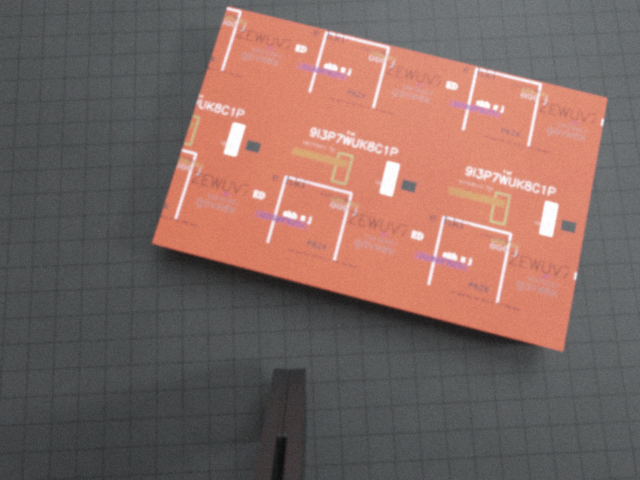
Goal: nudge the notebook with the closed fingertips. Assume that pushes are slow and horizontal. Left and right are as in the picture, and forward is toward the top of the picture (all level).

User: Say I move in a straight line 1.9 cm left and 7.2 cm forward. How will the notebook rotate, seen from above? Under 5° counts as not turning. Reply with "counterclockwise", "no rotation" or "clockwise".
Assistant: clockwise

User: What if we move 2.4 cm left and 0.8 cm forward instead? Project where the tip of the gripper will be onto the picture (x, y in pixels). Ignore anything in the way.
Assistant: (220, 371)
